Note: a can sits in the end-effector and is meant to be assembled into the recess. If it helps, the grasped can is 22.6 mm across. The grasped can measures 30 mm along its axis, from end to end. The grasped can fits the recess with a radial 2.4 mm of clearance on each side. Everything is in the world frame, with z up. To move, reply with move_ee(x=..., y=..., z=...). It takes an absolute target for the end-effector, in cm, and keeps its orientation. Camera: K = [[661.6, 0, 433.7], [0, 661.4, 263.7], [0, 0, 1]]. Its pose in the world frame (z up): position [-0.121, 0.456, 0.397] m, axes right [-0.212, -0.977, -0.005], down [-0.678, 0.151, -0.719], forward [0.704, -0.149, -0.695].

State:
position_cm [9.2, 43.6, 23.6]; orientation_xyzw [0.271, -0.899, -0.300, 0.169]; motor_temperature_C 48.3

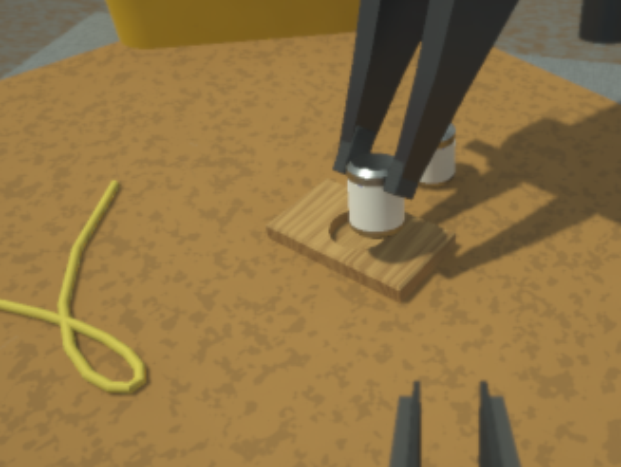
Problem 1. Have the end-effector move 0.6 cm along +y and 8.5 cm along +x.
move_ee(x=17.7, y=44.2, z=23.6)
